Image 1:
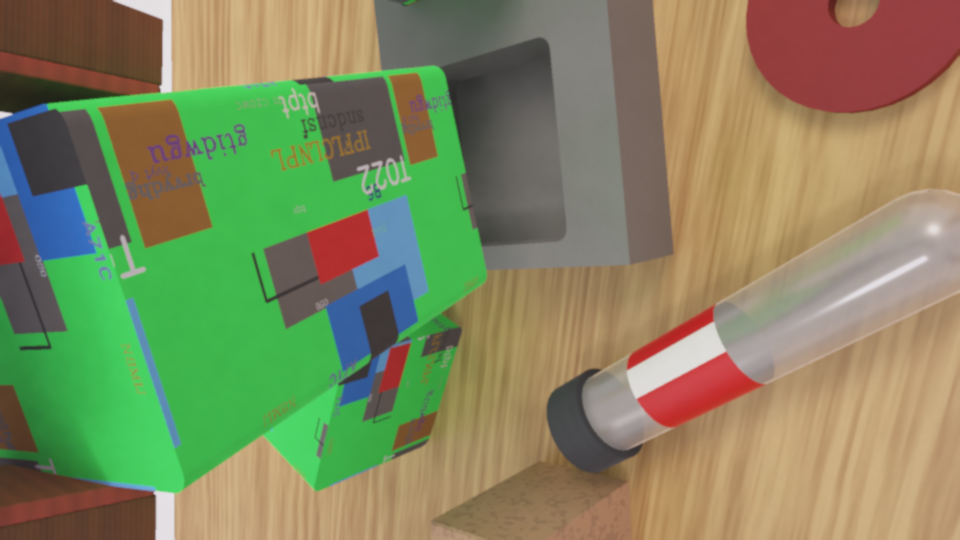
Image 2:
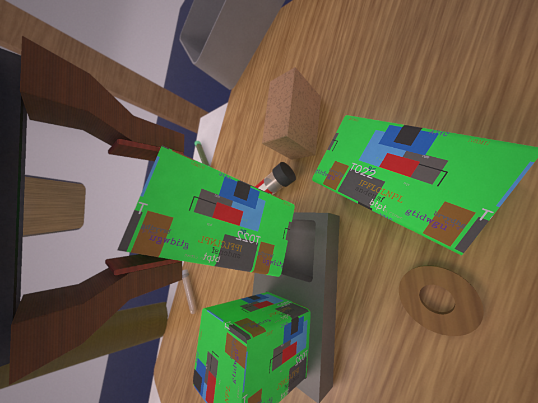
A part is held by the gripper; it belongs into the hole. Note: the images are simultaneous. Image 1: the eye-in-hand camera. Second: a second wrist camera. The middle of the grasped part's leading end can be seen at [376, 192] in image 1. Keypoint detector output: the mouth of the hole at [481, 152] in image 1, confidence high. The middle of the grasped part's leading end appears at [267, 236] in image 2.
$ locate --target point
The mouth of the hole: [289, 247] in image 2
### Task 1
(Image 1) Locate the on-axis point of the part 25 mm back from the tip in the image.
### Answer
[298, 219]

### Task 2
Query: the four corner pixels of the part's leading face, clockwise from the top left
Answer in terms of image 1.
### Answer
[272, 106], [442, 63], [489, 285], [323, 297]

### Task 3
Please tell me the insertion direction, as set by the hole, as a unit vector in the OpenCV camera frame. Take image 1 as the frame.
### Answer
[0.65, -0.12, 0.75]

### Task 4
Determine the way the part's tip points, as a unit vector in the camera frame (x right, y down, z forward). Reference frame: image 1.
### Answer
[0.45, -0.29, 0.84]

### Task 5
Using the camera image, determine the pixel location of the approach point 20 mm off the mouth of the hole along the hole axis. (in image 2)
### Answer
[273, 247]

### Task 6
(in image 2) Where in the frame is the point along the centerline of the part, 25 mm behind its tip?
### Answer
[235, 226]

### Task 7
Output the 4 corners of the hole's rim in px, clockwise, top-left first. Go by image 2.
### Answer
[271, 218], [315, 220], [312, 283], [266, 269]

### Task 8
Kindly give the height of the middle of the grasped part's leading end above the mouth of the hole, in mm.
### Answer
31.3

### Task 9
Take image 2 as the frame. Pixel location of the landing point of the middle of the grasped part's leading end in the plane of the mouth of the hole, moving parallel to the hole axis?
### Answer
[293, 237]

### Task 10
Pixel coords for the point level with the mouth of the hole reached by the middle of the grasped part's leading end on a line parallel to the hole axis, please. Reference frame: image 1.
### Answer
[473, 186]

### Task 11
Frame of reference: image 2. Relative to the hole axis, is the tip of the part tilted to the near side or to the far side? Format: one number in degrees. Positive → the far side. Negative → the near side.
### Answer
-11

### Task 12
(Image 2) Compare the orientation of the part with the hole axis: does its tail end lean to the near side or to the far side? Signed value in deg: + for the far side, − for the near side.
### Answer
11

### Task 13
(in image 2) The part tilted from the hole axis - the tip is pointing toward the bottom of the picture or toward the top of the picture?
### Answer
down

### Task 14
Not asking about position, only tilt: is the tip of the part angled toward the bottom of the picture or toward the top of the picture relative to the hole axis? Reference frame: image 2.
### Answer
down

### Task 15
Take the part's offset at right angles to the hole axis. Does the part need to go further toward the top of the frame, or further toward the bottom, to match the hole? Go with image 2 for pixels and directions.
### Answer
Further toward the bottom

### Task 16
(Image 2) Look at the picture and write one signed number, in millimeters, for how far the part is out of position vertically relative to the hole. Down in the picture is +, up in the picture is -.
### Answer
-7.5 mm

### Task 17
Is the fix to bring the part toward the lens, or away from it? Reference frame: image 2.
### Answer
Away from the lens, 4.2 mm.

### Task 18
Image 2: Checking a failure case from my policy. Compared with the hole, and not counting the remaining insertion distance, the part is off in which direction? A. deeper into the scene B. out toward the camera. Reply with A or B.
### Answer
B

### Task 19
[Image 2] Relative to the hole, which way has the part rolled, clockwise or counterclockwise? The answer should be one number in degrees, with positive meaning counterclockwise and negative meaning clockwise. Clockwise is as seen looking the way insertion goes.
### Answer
0

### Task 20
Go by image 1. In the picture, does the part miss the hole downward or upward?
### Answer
It misses downward in the picture.

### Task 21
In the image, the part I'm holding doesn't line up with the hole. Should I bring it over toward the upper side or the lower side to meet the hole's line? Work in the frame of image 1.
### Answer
upper
